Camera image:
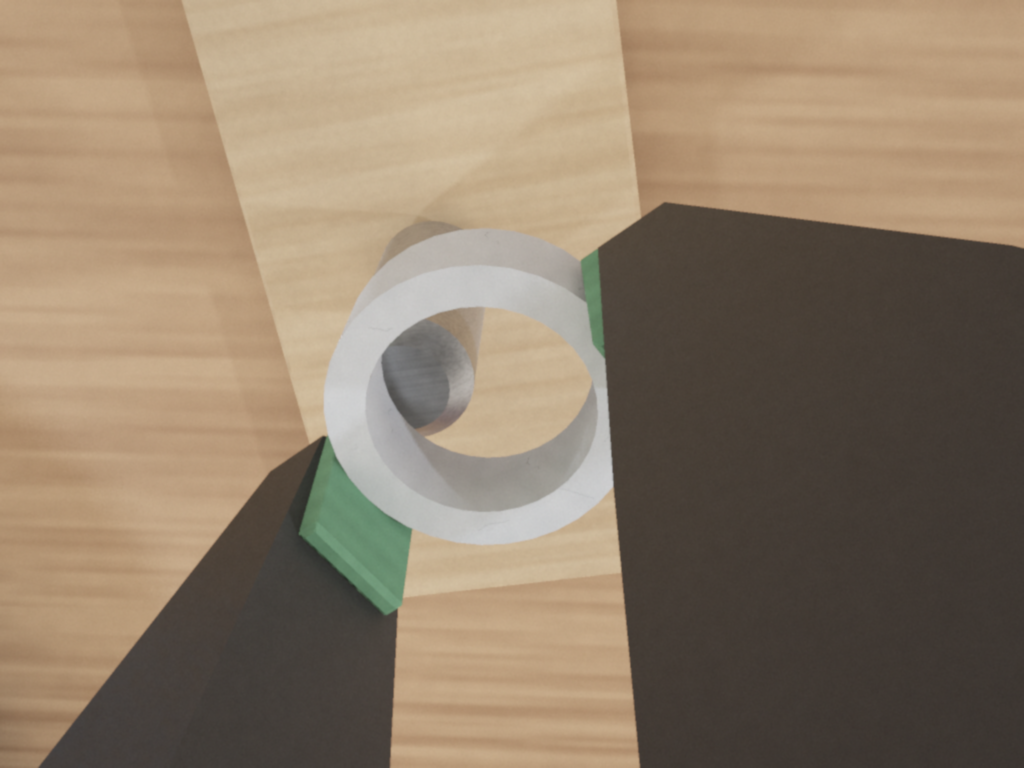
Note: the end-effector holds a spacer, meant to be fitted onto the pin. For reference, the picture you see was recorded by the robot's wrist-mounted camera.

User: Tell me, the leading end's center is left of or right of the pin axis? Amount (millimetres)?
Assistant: 7 mm right
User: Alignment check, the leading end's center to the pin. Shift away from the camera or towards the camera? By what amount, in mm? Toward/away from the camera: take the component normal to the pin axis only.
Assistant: 5 mm away
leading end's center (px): (487, 365)
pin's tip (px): (402, 388)
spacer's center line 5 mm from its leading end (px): (483, 392)
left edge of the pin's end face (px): (356, 379)
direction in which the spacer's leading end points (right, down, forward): [0.03, -0.45, 0.89]
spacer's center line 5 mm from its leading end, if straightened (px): (483, 392)
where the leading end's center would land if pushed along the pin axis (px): (488, 358)
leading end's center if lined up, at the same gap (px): (400, 396)
